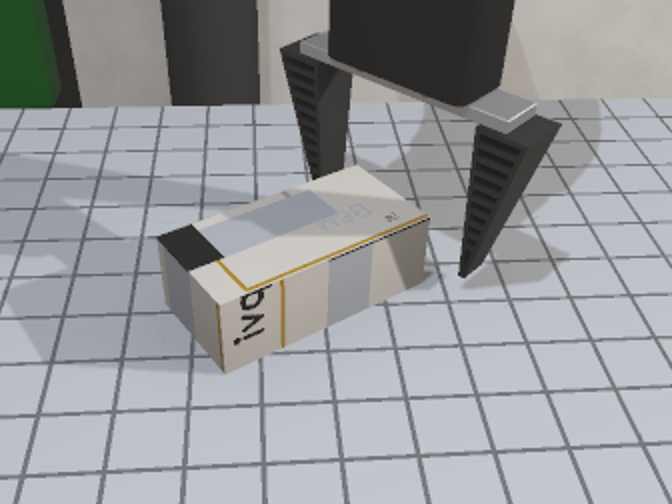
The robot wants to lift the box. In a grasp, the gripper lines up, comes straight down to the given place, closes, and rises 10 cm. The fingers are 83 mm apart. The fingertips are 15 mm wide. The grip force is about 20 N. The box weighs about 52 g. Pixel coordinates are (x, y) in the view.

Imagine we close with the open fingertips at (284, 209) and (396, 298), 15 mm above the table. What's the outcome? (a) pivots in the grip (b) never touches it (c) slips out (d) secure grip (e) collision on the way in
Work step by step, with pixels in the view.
Way in: clear.
The fingers overlap it by 23 mm from their tips.
Width at the pads: 53 mm
Once gripped, the pads press on it head-on.
Weight: about 52 g
Center of mass: (296, 261), 22 mm horizontally from the middle of where it's gripped
The pads can hold that.
Answer: d
